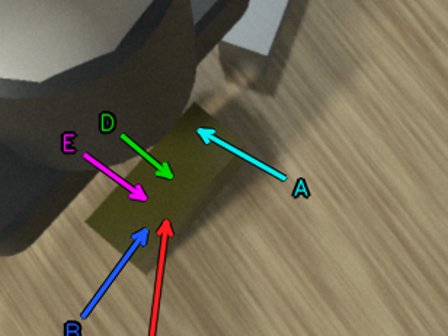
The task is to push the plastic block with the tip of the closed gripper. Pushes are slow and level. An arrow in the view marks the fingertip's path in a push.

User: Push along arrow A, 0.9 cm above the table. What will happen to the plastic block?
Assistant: It slides, and turns counterclockwise by about 45° (seen from above).
